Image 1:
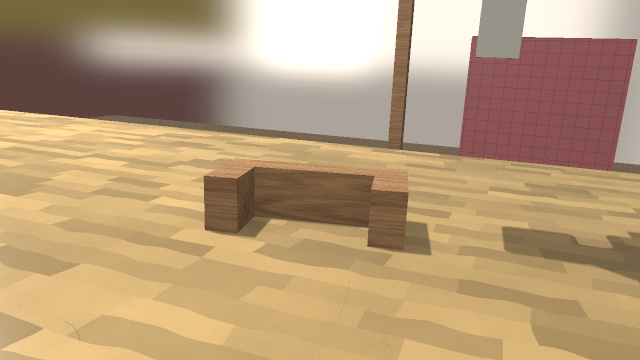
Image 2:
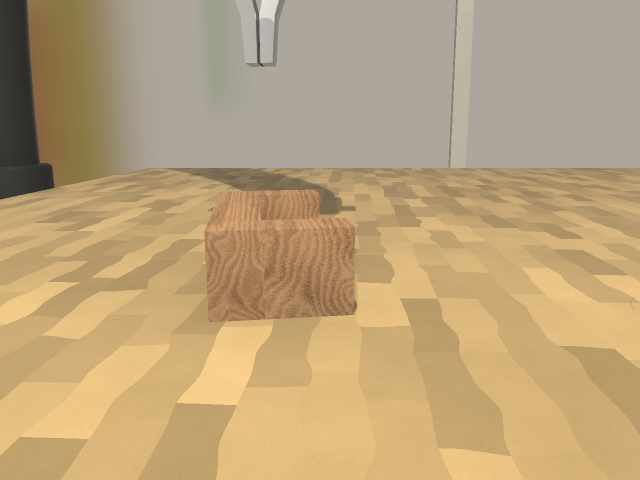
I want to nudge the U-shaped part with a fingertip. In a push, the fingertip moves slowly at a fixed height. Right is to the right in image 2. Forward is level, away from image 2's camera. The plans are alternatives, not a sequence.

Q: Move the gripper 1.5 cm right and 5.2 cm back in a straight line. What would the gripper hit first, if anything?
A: Nothing

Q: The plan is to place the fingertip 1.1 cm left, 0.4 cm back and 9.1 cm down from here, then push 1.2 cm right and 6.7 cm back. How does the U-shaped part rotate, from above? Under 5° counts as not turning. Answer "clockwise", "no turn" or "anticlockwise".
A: no turn

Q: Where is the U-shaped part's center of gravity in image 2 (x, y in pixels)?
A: [259, 241]

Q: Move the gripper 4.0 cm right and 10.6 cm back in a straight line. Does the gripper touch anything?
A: No.

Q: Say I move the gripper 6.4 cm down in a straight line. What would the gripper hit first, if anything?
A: Nothing

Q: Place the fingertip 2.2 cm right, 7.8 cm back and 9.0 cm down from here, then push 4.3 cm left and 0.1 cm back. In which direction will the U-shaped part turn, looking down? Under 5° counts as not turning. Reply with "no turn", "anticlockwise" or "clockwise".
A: anticlockwise

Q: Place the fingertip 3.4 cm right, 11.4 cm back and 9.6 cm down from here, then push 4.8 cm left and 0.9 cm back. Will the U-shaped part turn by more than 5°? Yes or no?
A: Yes

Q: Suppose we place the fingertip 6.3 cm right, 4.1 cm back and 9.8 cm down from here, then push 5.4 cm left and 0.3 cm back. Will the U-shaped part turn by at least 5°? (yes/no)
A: yes

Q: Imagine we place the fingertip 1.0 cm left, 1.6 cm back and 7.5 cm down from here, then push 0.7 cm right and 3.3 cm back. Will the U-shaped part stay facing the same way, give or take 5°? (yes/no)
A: yes

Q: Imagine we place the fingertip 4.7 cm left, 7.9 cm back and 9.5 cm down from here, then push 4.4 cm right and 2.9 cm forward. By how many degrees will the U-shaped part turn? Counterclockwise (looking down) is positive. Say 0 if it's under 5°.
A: -17

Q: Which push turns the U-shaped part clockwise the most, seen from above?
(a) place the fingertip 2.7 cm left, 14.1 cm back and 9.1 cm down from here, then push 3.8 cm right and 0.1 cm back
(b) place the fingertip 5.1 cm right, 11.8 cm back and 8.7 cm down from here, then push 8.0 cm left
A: (b)

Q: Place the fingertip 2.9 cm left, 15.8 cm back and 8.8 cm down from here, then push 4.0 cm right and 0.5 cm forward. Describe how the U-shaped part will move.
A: It slides, and turns counterclockwise by about 15° (seen from above).
